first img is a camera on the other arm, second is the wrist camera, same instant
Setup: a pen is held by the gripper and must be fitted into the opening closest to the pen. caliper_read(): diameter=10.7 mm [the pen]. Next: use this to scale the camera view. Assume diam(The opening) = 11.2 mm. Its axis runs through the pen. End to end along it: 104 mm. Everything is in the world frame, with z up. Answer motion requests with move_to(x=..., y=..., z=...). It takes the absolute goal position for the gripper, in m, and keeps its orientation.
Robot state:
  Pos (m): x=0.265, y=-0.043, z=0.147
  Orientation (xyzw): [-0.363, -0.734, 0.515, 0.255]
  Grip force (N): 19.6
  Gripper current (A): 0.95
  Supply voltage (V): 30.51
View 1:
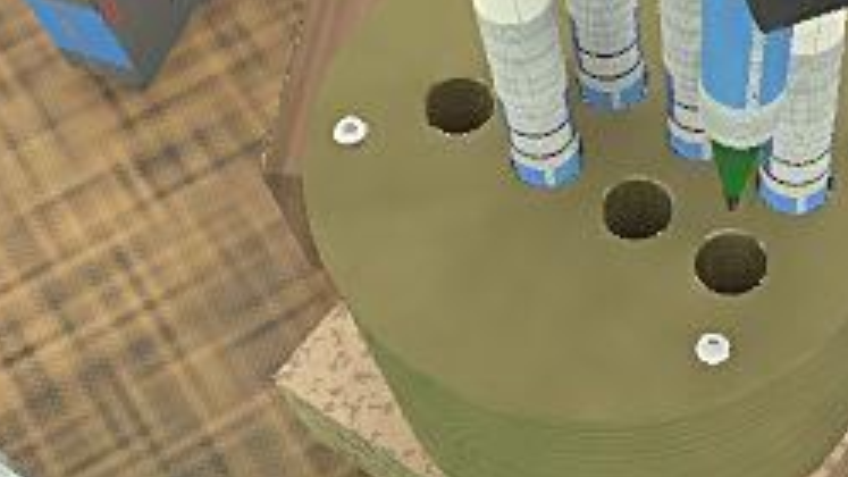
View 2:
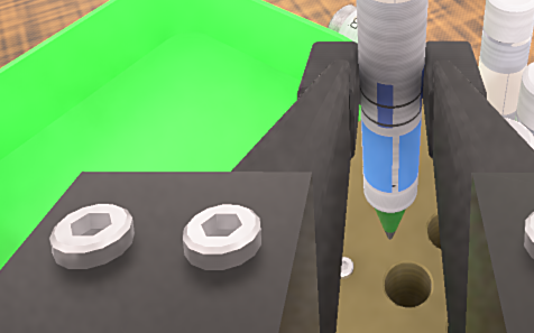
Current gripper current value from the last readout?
0.95 A

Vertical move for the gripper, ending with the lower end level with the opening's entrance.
move_to(x=0.265, y=-0.043, z=0.128)
